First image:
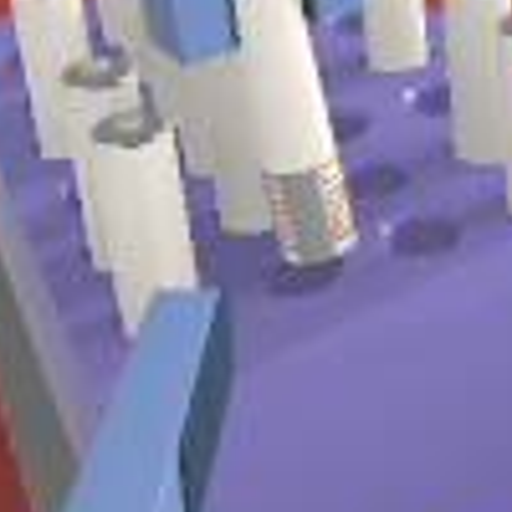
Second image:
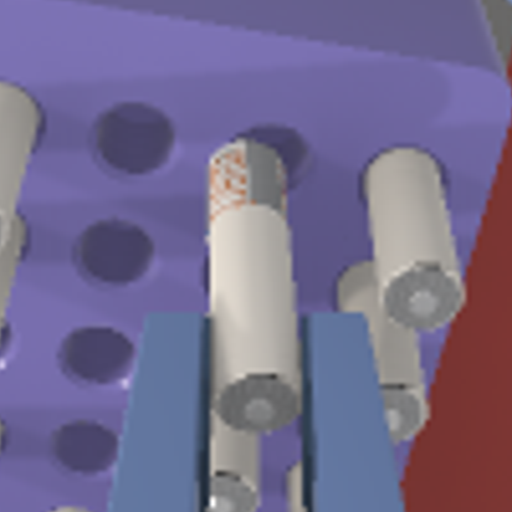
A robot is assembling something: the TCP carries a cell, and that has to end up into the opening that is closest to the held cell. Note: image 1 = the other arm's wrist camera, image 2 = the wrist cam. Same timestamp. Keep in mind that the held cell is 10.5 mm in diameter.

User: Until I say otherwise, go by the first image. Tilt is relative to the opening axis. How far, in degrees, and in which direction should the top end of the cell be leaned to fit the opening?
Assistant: 5.8° to the right
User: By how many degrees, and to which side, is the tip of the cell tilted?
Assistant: 5.8° to the right
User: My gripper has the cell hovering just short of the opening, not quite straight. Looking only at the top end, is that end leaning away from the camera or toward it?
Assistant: Away from the camera.
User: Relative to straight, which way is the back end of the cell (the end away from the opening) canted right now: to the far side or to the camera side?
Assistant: Far side
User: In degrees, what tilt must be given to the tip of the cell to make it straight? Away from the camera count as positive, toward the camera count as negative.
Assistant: +6.8°
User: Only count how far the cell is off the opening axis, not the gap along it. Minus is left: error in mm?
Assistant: 4 mm
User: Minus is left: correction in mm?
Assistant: -4 mm
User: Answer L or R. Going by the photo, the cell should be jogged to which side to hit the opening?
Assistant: L
